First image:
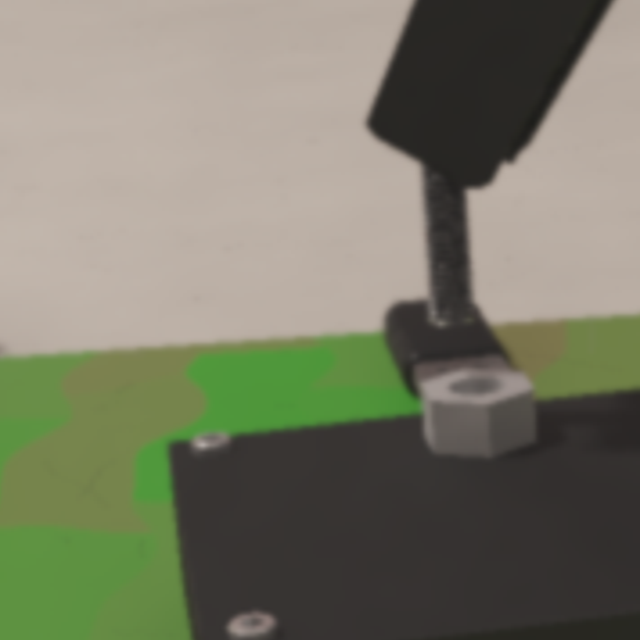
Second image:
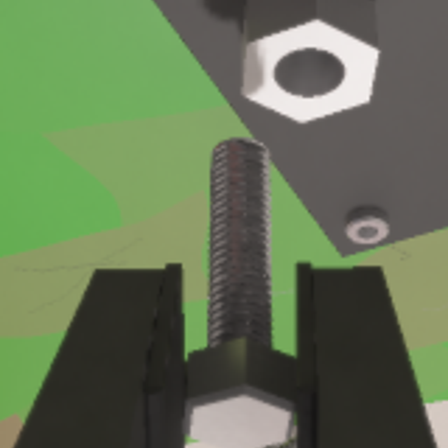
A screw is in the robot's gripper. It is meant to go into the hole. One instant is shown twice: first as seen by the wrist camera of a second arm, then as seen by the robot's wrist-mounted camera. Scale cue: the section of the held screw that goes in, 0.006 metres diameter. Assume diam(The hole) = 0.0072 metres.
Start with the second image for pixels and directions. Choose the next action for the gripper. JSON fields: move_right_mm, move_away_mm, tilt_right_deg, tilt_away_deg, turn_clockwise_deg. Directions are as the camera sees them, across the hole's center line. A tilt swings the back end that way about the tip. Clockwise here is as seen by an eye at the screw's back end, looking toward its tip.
{"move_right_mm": 6.9, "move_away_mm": -4.6, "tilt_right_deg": 0, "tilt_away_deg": 0, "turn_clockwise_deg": 0}
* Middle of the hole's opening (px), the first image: (477, 385)
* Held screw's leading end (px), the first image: (452, 318)
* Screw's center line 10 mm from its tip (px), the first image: (447, 241)
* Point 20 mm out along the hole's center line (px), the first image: (466, 228)
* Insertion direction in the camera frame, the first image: [0.07, 0.93, 0.36]
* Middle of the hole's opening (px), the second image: (309, 73)
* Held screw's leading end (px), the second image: (240, 154)
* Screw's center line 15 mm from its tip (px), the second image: (240, 281)
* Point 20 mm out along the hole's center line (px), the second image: (315, 236)
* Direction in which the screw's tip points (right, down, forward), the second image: [-0.01, -0.72, 0.69]
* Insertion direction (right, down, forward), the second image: [-0.01, -0.72, 0.69]
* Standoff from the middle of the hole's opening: 6.5 mm
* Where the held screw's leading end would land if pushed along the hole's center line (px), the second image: (240, 105)
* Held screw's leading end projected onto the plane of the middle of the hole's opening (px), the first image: (455, 368)
